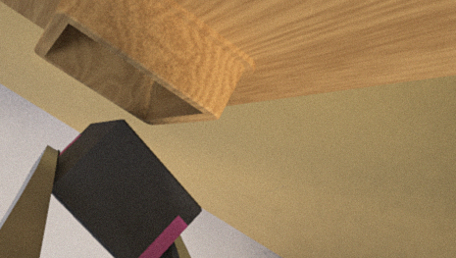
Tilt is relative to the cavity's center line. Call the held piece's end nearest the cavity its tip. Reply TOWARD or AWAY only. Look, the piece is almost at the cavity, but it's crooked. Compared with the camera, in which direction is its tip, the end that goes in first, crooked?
AWAY
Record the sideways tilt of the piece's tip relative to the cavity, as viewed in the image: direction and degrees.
Right, 17°
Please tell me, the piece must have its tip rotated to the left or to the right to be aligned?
To the left.
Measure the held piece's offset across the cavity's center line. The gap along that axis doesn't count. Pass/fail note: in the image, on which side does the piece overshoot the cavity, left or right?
Right
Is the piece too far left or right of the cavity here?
right
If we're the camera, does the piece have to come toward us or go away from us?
toward us
